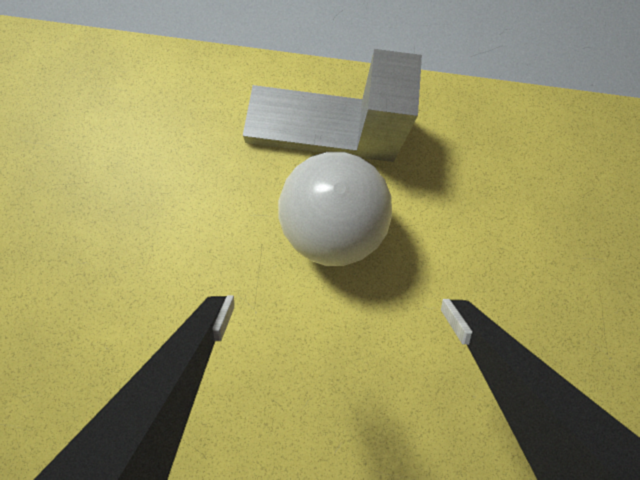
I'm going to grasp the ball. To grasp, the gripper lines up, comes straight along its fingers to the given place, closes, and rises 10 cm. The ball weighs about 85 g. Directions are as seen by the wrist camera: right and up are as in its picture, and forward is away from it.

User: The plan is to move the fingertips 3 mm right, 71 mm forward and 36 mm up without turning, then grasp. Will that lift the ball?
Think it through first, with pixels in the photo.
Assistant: Open fingertips: [271, 213] and [400, 215]
Their height above the table: 40 mm
Way in: clear.
The fingers overlap it by 23 mm from their tips.
Width at the pads: 61 mm
Once gripped, the pads press on it about 15° from head-on.
Weight: about 85 g
Center of mass: [334, 209]
The pads can hold that.
Answer: Yes

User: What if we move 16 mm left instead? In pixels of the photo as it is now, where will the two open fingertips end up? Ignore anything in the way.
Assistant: [189, 301] and [396, 304]

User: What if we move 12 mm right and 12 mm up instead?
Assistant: [270, 265] and [476, 269]

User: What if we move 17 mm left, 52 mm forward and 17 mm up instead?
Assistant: [226, 247] and [369, 249]

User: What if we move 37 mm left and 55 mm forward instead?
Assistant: [188, 281] and [329, 283]
